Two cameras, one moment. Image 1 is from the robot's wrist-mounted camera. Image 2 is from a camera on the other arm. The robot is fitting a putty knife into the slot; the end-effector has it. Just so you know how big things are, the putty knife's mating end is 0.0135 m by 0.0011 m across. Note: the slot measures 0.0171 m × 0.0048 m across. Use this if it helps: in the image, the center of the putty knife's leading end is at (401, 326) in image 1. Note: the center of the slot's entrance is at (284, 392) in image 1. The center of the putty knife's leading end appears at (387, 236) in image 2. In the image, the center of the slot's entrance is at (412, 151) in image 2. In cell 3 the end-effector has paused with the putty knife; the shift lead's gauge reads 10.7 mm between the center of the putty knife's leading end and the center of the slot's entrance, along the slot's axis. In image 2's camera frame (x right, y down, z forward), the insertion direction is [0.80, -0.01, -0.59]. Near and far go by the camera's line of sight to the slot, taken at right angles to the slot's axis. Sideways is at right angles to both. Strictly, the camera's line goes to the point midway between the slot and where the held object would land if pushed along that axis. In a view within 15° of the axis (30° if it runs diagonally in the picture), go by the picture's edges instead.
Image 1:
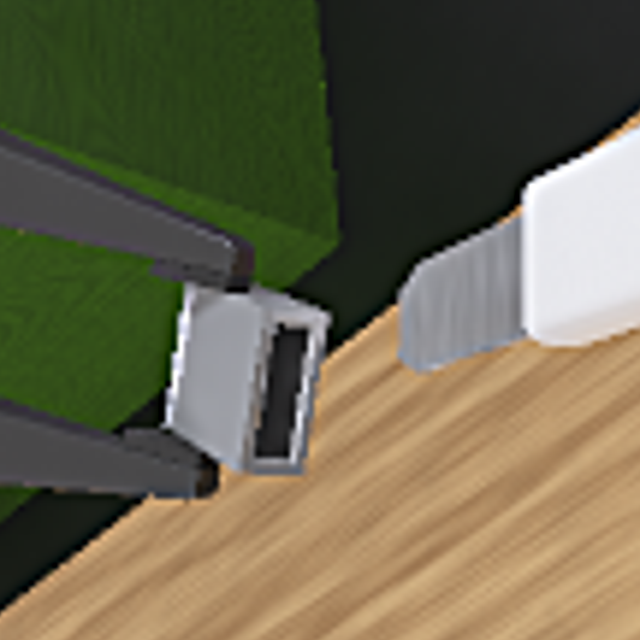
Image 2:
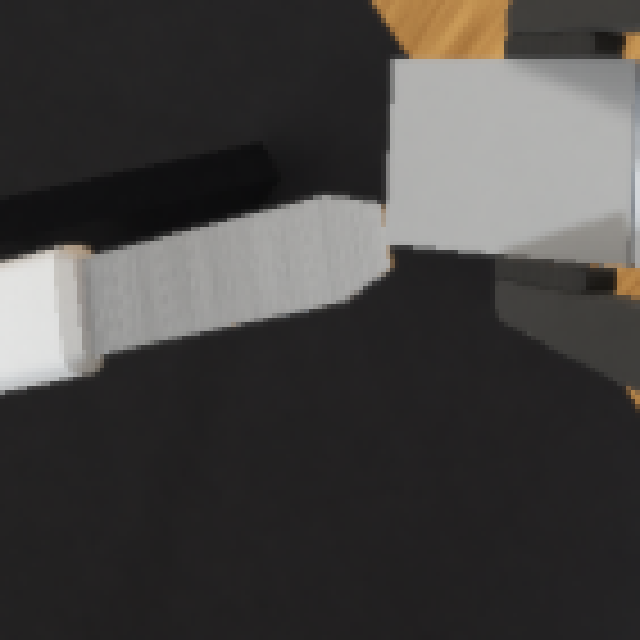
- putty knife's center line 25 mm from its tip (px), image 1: (470, 297)
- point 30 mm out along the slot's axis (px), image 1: (368, 436)
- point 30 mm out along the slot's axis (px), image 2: (222, 141)
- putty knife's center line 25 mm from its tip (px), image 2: (230, 273)
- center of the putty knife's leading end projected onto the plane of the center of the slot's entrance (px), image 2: (458, 242)
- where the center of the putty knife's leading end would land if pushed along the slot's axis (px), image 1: (370, 314)
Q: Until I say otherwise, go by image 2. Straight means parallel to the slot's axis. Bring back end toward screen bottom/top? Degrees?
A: Toward screen top, 15°
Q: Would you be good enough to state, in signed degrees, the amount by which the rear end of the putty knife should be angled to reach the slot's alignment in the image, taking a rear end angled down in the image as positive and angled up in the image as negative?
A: -15°
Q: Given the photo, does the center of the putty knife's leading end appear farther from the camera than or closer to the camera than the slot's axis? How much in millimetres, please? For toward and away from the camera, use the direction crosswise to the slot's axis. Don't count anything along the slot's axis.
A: 10.4 mm farther
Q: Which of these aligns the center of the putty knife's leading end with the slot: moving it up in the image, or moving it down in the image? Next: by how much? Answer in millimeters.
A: 10.2 mm up
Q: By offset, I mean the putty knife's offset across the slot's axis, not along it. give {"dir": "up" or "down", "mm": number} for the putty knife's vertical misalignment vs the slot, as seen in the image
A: {"dir": "down", "mm": 10.2}
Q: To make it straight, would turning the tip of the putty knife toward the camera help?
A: Yes
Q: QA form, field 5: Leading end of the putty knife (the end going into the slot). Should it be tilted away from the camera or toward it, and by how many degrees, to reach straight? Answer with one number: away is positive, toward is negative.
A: -4°
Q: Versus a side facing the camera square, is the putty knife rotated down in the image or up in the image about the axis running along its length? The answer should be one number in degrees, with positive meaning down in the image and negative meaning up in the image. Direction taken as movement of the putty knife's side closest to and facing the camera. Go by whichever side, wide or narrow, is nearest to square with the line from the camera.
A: -8
